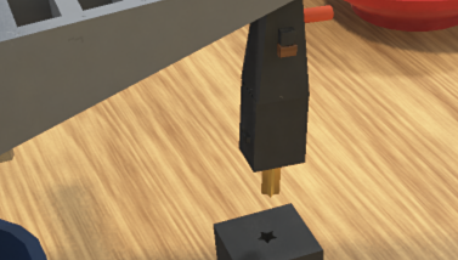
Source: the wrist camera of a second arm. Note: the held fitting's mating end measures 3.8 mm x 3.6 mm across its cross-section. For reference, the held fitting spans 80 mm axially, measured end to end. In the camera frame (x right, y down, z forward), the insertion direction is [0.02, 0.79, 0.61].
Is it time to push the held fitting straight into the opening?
Not yet. Swing the held fitting's back end 5 deg left, pivoting on its lower end. Move the held fitting 1.3 mm left. Then slide it straight in.
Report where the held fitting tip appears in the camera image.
(270, 192)
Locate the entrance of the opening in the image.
(267, 236)
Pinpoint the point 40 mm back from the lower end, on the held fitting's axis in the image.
(278, 14)
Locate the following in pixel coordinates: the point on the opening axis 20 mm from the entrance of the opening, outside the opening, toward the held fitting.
(261, 158)
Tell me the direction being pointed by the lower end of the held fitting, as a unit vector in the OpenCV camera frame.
[-0.07, 0.78, 0.63]
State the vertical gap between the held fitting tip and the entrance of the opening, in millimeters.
11.2 mm
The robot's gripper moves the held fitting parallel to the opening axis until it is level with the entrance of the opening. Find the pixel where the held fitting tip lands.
(273, 234)
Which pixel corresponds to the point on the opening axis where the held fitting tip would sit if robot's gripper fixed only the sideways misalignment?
(264, 194)
